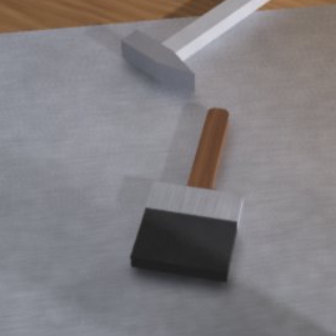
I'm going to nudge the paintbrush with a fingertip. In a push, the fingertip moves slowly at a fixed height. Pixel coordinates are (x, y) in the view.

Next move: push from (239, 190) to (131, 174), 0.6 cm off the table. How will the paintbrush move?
It slides, and turns counterclockwise by about 50° (seen from above).
